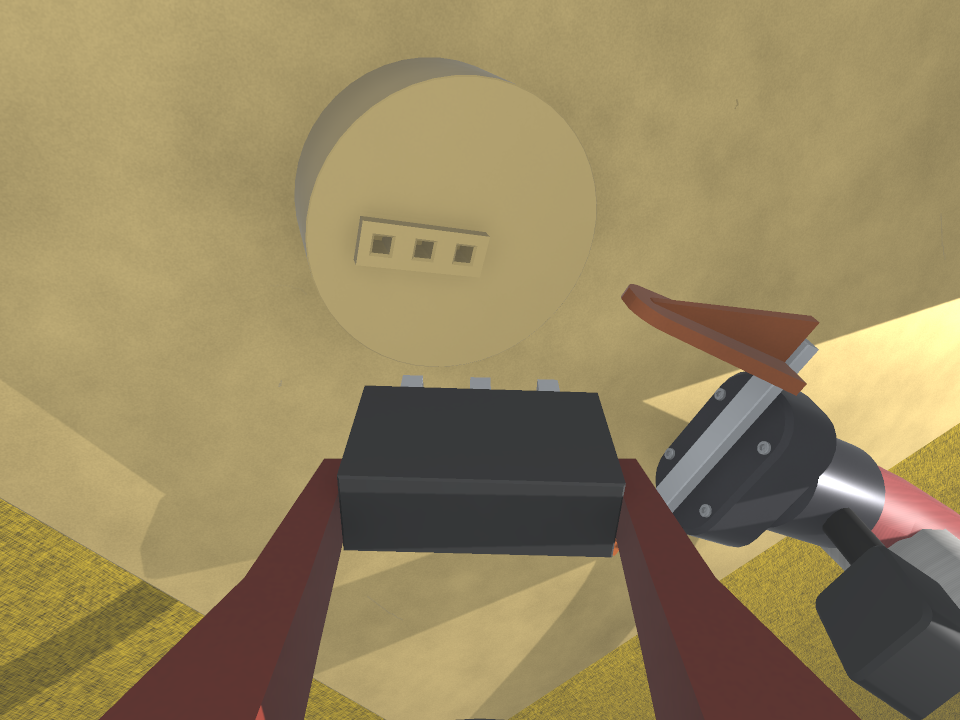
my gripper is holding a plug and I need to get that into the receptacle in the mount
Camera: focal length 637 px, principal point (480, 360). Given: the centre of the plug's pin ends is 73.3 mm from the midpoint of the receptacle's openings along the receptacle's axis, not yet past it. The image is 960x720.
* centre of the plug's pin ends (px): (480, 386)
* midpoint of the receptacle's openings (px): (424, 250)
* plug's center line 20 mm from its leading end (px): (480, 453)
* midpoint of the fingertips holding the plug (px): (479, 473)
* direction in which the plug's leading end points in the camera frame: [0.00, -0.48, 0.88]
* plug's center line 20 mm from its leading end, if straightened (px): (520, 456)
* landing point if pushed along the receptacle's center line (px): (394, 240)
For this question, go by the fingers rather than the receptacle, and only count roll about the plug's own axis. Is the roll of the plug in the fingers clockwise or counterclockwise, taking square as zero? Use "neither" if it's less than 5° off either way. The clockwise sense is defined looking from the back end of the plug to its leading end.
neither
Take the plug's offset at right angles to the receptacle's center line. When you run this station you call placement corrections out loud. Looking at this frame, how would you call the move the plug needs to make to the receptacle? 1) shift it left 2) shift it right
2
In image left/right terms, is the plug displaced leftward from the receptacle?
Yes
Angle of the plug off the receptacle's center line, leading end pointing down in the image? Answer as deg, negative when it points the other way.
4
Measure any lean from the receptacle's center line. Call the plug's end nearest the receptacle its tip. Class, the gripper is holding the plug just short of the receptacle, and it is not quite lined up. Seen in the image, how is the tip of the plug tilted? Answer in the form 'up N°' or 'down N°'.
down 4°
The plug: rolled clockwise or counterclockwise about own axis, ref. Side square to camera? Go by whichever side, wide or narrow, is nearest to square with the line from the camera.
clockwise
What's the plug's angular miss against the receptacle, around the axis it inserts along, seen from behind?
11 degrees counterclockwise
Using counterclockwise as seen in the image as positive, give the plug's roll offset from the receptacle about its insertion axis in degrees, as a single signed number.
11
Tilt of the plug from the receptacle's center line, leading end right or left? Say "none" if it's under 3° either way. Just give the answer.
right
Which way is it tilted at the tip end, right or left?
right
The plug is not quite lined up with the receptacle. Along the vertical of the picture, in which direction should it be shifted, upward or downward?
Downward
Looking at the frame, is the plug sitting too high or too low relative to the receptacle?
Too high
